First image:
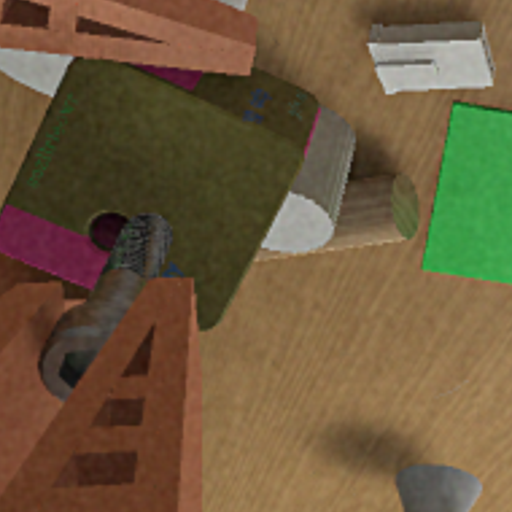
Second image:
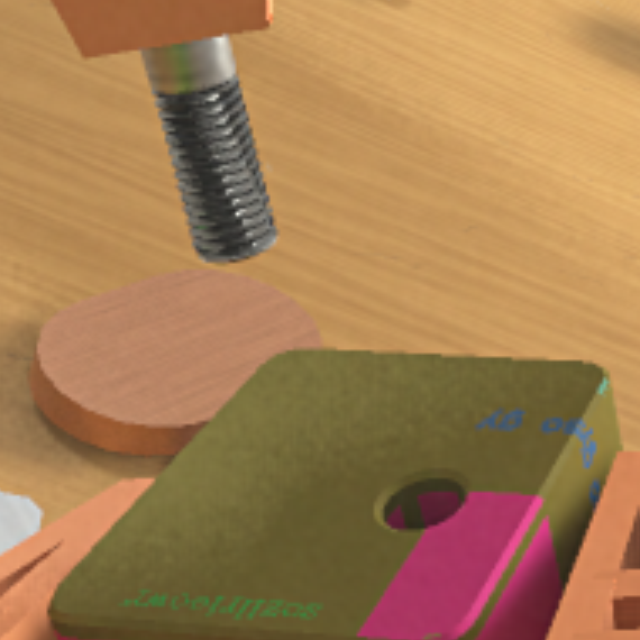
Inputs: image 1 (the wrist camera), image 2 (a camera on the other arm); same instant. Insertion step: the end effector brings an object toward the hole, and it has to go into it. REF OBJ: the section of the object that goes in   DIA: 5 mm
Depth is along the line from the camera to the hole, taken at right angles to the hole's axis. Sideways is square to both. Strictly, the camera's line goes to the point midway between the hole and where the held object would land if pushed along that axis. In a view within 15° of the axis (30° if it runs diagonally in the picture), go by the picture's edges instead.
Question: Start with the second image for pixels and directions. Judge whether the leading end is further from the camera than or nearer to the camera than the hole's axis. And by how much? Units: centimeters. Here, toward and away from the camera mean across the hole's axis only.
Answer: further, 1.0 cm

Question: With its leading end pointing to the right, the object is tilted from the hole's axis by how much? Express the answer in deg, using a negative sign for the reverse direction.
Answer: -1

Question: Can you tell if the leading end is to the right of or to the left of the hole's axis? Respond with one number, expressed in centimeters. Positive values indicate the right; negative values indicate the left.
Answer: -0.7
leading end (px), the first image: (148, 233)
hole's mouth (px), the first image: (110, 234)
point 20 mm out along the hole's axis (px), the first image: (53, 326)
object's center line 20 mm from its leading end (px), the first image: (98, 342)
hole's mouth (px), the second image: (422, 498)
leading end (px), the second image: (237, 246)
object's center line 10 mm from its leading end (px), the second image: (200, 101)
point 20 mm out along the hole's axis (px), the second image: (356, 230)
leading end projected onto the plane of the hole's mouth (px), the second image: (296, 449)
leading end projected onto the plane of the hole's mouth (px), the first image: (184, 168)

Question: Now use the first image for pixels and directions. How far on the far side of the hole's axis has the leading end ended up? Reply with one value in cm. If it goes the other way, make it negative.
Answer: -1.1

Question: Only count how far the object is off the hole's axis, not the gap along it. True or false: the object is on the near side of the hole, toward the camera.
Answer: True
